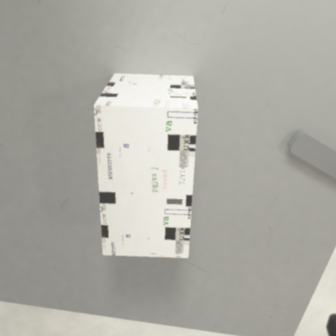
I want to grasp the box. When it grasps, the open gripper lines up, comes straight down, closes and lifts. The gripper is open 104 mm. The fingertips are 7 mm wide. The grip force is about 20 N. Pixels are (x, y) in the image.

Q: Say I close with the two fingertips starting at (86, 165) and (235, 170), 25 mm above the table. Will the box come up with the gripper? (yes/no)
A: yes
